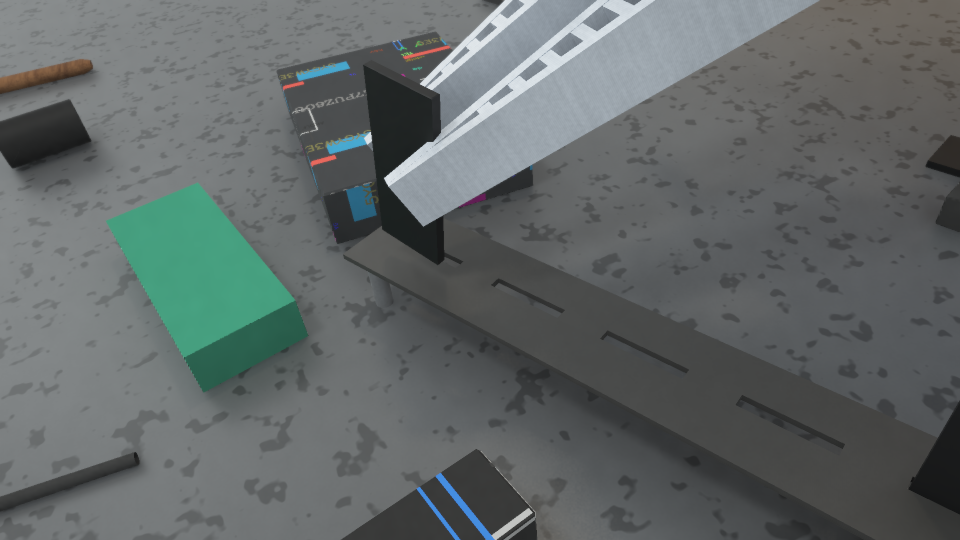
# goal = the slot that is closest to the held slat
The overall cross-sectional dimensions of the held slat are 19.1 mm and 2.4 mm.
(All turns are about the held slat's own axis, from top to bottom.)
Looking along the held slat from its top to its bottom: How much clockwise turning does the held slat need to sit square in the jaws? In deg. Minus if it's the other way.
31.1
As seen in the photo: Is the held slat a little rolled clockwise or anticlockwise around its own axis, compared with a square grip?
anticlockwise
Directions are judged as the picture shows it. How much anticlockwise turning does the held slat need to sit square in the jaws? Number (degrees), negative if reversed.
-31.1
